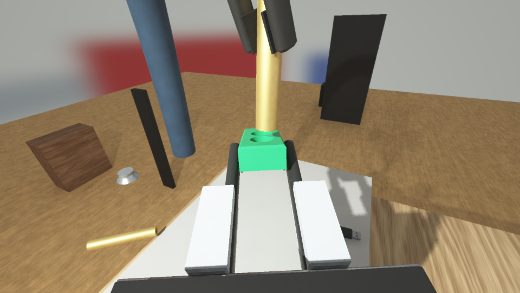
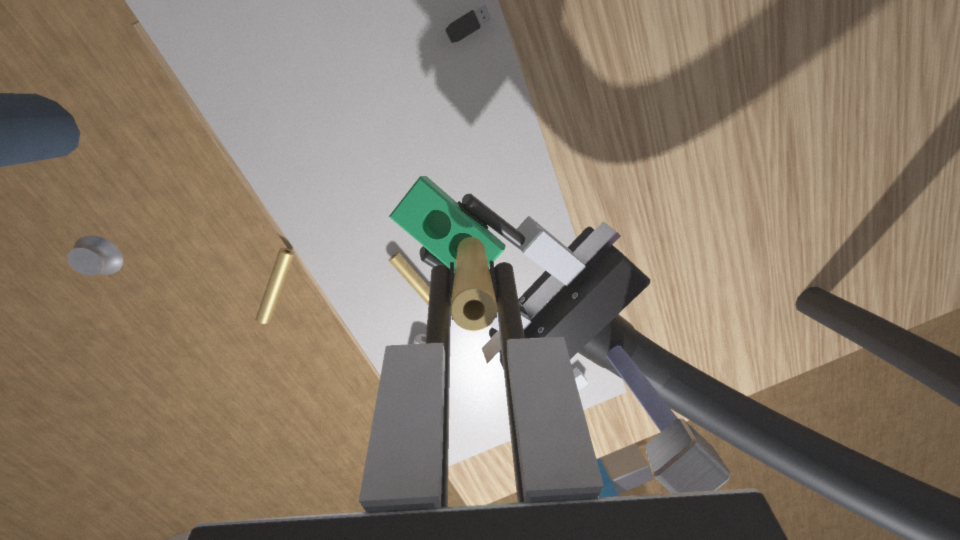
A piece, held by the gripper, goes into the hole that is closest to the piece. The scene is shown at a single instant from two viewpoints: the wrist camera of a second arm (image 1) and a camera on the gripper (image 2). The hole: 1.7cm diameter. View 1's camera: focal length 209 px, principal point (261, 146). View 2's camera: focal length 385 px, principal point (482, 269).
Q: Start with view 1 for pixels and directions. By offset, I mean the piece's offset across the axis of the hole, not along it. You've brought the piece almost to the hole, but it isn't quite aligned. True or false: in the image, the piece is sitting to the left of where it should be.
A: False
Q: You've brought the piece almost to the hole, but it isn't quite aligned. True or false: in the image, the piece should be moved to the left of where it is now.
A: True
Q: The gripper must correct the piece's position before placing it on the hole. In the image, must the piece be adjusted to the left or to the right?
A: To the left
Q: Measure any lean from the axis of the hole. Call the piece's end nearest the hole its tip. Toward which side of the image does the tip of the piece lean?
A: Left
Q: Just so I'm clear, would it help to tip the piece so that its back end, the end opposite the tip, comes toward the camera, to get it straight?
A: No
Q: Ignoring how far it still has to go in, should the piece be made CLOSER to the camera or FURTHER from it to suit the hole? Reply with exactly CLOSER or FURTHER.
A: FURTHER
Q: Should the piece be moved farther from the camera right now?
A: Yes
